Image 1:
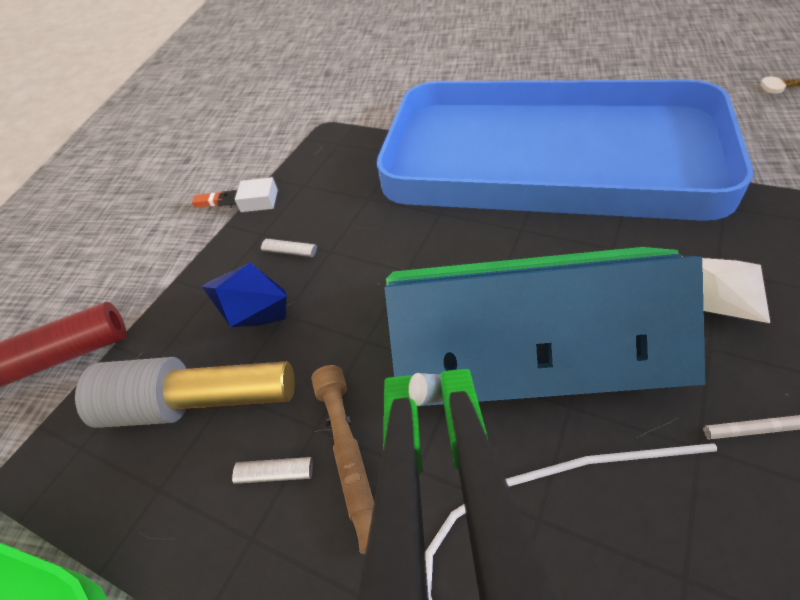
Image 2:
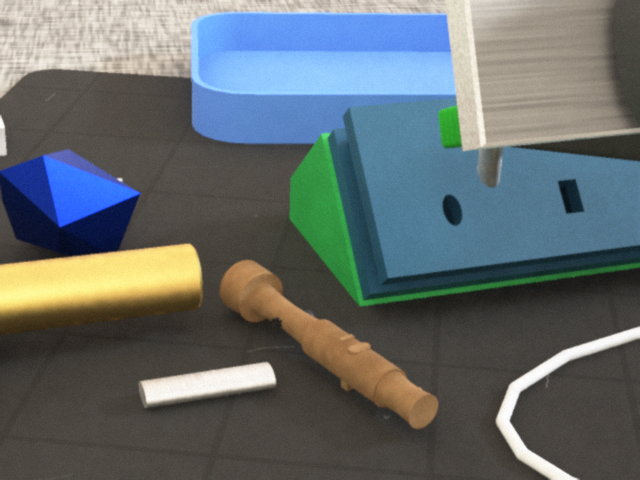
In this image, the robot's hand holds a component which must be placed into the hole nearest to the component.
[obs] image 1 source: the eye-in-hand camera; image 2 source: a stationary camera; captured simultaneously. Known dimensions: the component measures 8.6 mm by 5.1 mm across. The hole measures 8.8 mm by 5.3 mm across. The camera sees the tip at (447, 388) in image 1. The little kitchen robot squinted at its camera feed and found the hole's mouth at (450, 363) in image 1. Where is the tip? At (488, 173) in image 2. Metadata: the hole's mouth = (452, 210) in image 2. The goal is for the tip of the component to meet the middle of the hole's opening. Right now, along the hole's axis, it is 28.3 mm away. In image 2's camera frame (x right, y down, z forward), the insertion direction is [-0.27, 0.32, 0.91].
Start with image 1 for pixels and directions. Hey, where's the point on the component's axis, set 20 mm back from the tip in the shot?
(429, 388)
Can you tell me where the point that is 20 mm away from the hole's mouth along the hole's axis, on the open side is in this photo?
(451, 378)
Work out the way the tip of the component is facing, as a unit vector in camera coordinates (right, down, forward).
[0.35, 0.16, 0.93]
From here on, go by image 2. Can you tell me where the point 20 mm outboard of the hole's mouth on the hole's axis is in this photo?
(481, 183)
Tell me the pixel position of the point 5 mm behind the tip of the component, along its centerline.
(489, 161)
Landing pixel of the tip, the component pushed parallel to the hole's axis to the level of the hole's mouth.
(446, 212)
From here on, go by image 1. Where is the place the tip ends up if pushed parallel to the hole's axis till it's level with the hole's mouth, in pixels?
(445, 364)
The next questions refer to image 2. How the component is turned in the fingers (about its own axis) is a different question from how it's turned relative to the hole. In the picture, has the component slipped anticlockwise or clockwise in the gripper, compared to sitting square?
clockwise
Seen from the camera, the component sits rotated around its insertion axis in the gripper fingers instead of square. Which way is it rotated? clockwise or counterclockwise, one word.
clockwise
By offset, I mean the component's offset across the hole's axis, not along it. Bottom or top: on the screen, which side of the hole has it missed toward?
bottom
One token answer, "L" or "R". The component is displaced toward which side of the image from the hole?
L
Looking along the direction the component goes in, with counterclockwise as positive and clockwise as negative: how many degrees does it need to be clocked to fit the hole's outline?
3°
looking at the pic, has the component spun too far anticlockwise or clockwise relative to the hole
clockwise
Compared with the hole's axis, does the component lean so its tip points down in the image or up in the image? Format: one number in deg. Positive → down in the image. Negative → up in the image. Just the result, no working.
15
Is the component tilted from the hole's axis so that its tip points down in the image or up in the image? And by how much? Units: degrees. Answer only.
15 degrees down
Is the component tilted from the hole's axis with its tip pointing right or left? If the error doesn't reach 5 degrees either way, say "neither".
Right
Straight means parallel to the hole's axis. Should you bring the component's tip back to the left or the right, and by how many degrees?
The left, 18°
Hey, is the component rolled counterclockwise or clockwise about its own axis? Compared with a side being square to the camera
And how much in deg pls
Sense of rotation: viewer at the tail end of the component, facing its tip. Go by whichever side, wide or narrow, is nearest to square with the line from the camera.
19 degrees counterclockwise
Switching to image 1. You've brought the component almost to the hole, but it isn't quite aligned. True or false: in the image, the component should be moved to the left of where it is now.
False
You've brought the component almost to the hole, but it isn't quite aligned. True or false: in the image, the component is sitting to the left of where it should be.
True
